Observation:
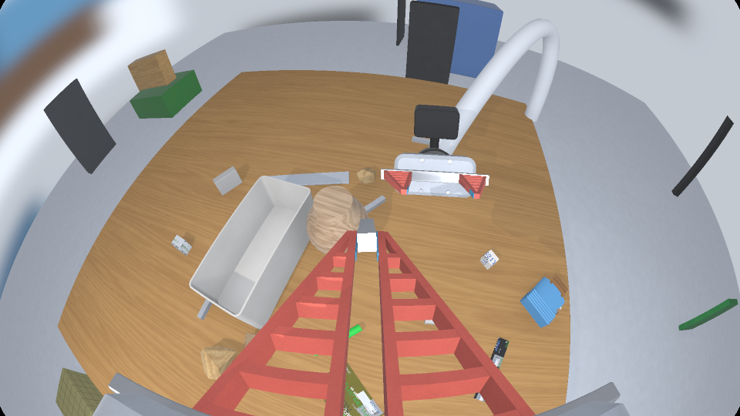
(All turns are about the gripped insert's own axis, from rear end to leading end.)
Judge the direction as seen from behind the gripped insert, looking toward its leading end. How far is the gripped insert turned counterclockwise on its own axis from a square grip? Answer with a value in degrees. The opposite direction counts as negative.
3
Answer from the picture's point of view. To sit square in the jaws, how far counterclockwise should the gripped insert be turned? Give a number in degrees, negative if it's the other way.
-3
